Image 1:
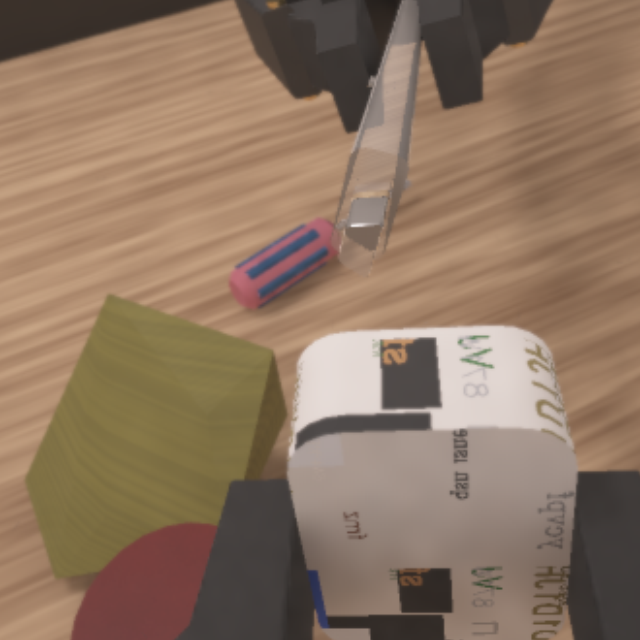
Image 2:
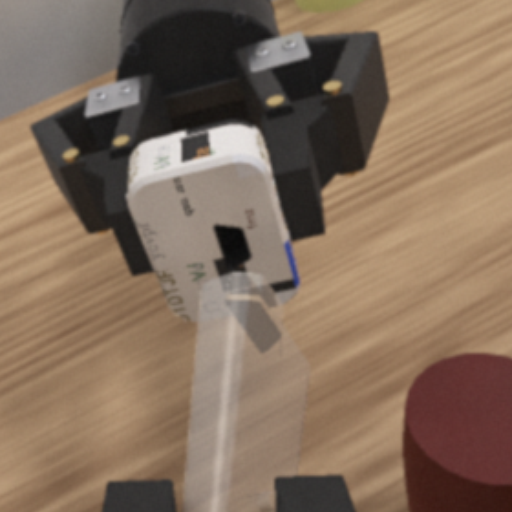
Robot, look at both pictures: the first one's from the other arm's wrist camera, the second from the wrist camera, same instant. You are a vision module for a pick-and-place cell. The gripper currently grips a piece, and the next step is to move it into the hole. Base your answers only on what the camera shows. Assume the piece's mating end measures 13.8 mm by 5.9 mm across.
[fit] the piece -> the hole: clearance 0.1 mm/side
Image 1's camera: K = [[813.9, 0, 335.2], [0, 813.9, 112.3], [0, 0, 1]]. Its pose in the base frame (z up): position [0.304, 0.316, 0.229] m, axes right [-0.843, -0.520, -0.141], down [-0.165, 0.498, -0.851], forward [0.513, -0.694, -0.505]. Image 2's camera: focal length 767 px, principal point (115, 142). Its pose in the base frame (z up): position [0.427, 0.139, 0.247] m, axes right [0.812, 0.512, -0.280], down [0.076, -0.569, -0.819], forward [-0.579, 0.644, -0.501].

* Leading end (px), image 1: (358, 248)
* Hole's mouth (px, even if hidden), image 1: (400, 444)
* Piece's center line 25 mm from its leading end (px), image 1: (379, 152)
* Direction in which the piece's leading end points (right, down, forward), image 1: [-0.18, 0.60, -0.78]
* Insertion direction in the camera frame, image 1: [-0.04, 0.52, -0.85]
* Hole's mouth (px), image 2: (233, 246)
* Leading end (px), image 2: (259, 294)
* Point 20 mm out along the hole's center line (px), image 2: (241, 306)
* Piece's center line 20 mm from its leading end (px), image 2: (251, 371)
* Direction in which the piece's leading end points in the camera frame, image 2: [0.23, -0.48, 0.85]
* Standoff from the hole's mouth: 29.3 mm
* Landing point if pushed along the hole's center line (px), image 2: (245, 204)
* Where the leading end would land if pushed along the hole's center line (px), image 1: (354, 393)
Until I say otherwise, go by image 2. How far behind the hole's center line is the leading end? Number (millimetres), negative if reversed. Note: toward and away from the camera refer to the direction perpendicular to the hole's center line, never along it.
-11.7
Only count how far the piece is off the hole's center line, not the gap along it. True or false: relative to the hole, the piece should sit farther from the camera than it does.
True
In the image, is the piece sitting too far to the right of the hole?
Yes
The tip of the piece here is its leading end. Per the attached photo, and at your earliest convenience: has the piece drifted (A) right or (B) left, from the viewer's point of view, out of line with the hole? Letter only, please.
A
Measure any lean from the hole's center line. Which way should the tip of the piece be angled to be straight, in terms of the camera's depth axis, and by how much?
Toward the camera, 4°
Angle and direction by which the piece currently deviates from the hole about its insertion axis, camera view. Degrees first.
16° counterclockwise
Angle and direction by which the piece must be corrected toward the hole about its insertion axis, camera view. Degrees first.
16° clockwise
